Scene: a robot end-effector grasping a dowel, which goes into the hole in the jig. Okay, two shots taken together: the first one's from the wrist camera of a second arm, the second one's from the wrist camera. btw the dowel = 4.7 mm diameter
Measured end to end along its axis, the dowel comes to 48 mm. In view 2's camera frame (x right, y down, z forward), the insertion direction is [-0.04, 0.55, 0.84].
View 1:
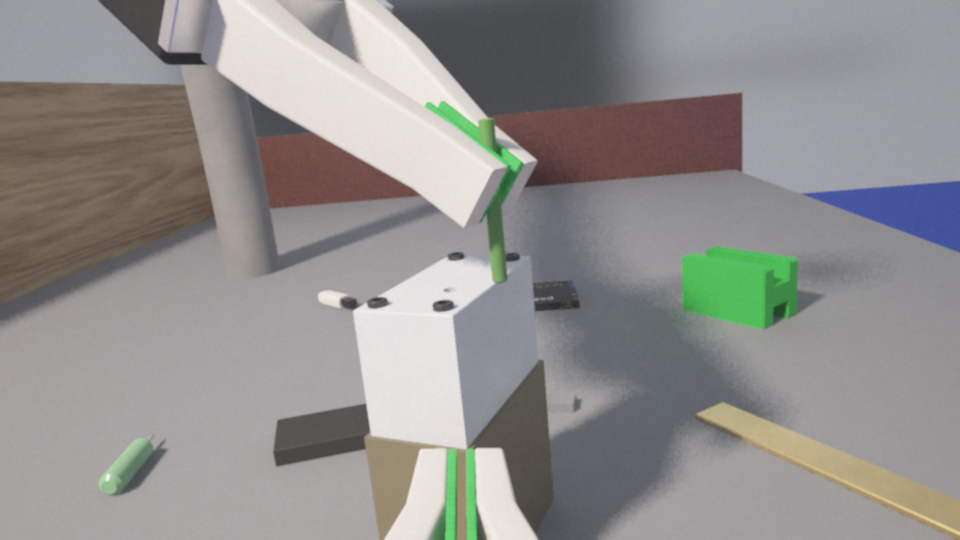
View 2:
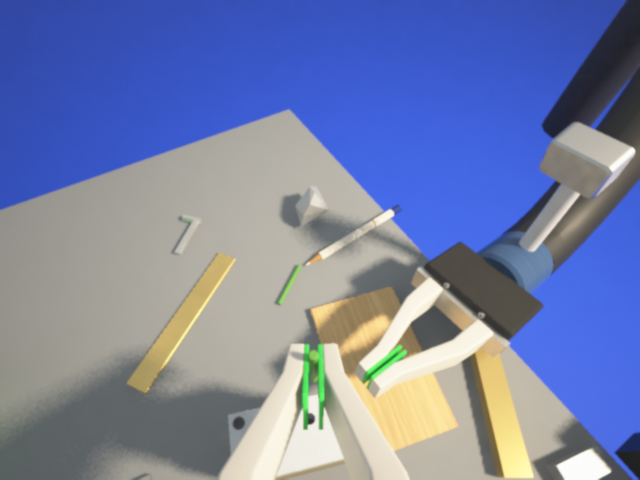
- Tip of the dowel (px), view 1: x=500, y=281
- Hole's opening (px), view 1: x=452, y=289
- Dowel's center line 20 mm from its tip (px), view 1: x=494, y=215
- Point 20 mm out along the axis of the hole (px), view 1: x=445, y=228
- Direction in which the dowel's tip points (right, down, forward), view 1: [0.09, 0.97, 0.22]
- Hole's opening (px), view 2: x=309, y=418
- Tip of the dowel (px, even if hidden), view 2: x=313, y=378
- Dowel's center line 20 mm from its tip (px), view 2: x=313, y=369
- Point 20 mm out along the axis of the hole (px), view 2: x=310, y=413
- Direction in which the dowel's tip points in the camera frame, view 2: [-0.01, 0.54, 0.84]
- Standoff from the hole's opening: 5.0 mm
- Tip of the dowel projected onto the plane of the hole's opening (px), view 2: x=313, y=380
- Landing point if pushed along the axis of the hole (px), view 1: x=501, y=297

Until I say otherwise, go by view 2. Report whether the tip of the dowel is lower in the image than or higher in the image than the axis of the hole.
Higher

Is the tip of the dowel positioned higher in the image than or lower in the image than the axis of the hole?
Higher

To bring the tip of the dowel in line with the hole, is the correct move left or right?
Left

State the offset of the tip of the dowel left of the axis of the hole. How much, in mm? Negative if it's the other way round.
-1.7

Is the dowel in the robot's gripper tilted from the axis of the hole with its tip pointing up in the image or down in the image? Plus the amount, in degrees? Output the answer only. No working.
1° up
